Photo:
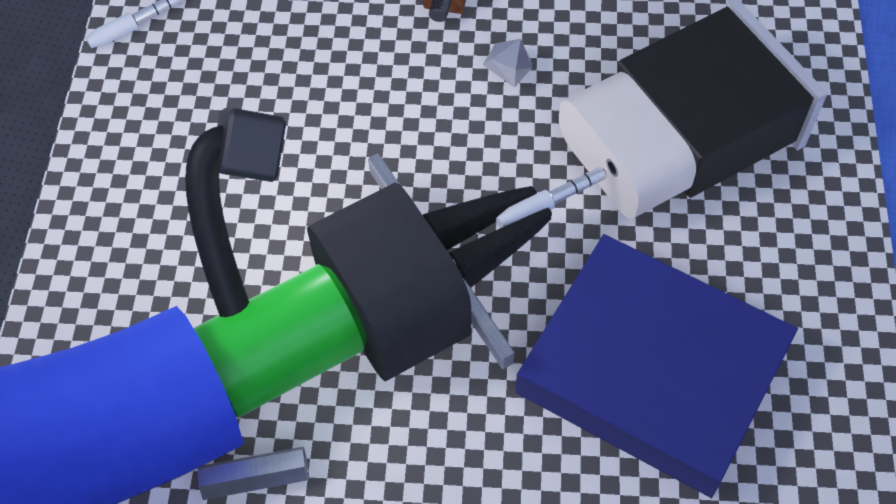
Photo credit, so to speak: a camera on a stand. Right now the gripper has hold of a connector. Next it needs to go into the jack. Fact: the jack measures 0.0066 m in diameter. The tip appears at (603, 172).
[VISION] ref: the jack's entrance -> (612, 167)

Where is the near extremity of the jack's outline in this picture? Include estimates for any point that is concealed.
(614, 166)
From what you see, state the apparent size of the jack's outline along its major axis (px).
14 px
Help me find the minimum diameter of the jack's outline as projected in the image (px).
6 px
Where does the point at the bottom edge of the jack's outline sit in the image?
(615, 174)
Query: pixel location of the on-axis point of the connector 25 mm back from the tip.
(558, 194)
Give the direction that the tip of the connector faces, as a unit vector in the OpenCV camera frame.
[0.86, -0.43, 0.27]
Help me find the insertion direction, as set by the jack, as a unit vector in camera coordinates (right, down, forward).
[0.86, -0.45, 0.23]
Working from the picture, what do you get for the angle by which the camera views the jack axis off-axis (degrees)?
67.5°
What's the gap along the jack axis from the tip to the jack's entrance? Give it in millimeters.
3.6 mm
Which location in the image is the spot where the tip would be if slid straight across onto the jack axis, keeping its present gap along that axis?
(605, 171)
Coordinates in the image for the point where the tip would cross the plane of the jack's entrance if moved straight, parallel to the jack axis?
(610, 168)
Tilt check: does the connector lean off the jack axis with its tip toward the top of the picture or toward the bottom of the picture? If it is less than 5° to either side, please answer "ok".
ok
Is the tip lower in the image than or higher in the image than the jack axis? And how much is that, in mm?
0.0 mm
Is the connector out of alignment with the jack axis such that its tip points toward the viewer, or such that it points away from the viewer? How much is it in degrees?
Away, 1.9°
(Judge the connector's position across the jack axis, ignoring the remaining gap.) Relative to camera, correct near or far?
Near
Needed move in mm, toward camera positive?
2.2 mm
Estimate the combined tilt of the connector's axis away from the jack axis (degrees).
2.2°
